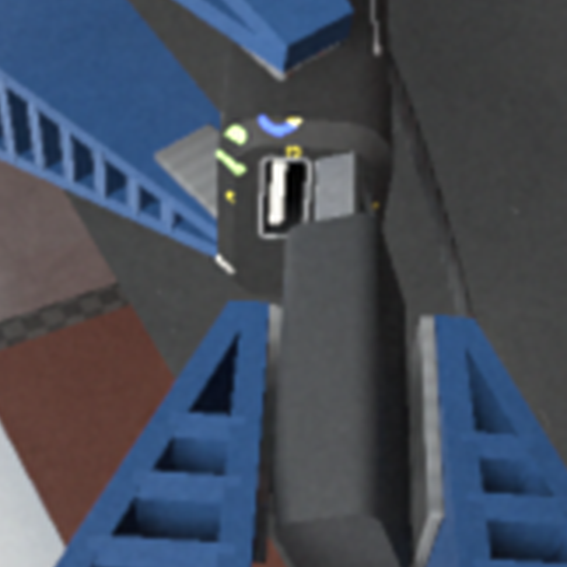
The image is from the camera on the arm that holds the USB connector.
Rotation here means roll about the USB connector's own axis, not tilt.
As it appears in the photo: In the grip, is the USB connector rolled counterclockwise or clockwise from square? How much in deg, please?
Counterclockwise, 20.1 degrees
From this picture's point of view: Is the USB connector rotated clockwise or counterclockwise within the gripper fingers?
Counterclockwise
